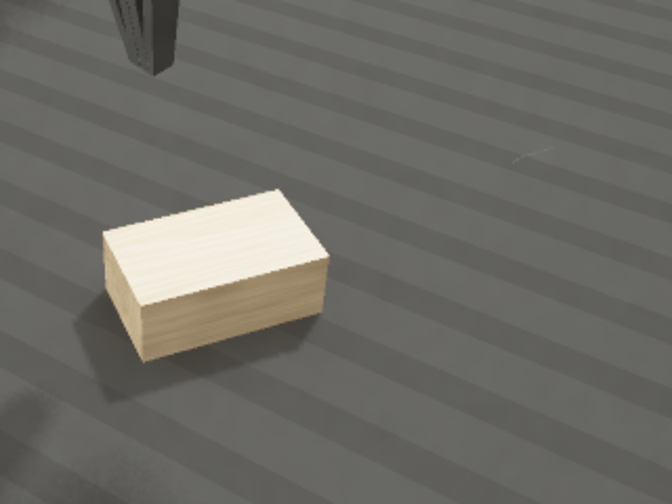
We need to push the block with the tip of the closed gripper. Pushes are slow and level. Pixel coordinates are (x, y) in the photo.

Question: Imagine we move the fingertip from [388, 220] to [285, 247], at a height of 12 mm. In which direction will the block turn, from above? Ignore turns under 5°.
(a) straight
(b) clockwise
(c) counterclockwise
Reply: a
